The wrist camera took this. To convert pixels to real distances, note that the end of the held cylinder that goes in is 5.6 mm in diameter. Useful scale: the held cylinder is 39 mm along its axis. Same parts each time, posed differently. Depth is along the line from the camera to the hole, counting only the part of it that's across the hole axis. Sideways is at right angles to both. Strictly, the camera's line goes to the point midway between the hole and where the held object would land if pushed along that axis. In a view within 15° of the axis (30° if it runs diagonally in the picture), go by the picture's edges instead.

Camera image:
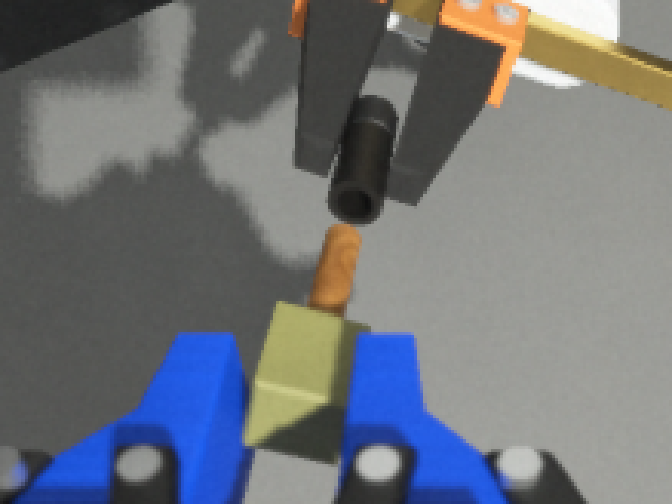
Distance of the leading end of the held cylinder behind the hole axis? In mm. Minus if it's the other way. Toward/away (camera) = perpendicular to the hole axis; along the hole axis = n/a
-1.9
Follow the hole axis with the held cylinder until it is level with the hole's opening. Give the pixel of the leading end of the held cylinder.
(353, 193)

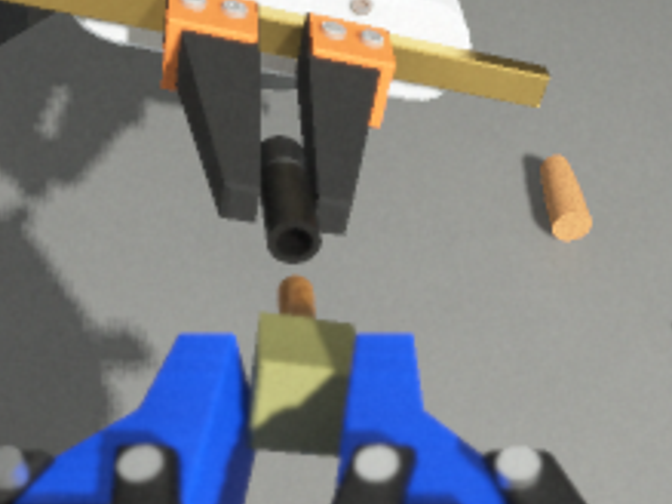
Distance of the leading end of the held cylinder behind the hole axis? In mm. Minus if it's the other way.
0.2
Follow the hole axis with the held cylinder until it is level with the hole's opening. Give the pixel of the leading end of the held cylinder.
(287, 244)

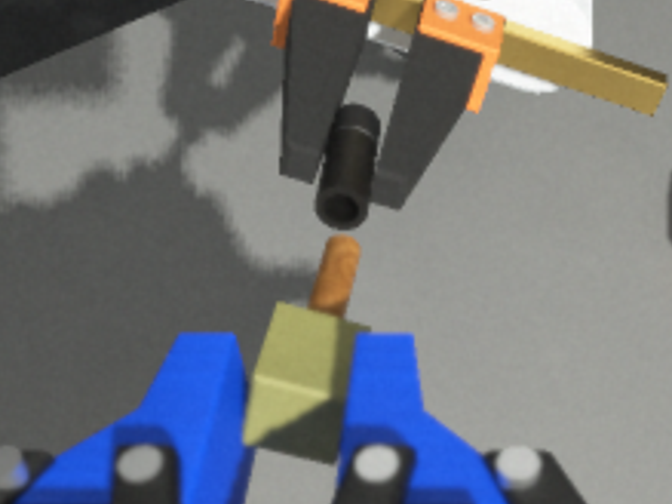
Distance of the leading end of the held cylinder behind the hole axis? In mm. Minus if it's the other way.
-4.0
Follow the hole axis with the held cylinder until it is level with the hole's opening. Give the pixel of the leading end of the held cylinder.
(353, 191)

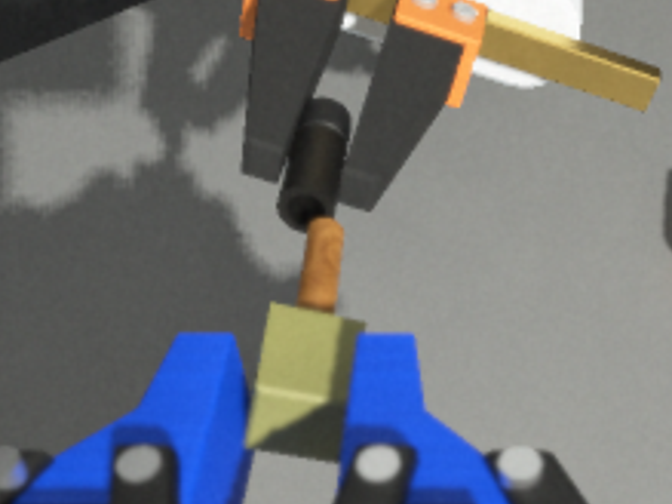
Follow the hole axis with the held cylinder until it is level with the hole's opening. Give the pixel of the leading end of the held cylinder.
(330, 212)

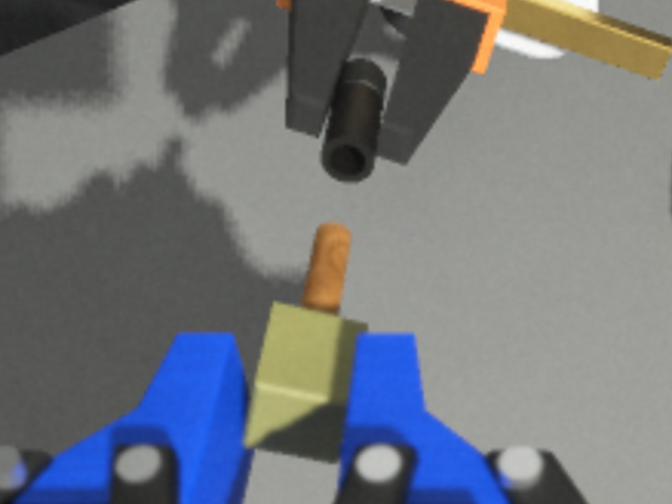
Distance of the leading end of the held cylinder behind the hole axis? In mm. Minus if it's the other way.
0.0
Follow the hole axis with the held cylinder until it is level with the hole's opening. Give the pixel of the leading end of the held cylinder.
(347, 160)

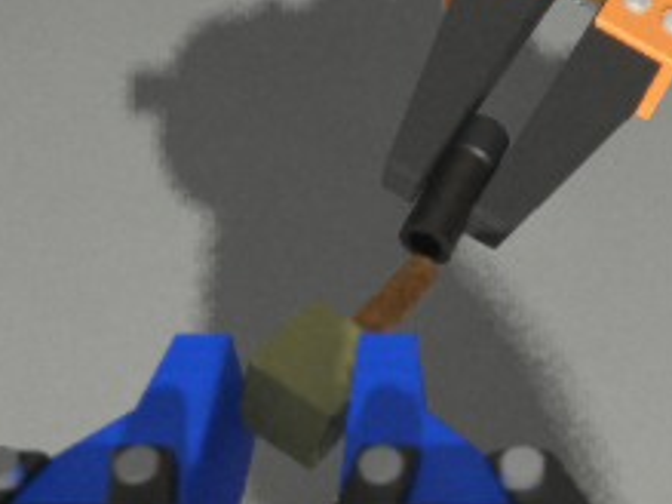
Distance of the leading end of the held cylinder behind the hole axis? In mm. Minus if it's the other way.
-0.8
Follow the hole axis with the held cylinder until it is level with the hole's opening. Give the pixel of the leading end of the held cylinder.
(435, 247)
